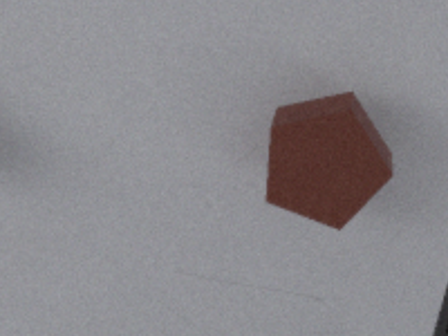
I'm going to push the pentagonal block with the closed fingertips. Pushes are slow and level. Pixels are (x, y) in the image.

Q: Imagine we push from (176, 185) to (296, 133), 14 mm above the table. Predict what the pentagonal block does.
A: It slides, and turns clockwise by about 15° (seen from above).

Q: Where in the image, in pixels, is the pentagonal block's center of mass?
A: (325, 158)

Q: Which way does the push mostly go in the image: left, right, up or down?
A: right
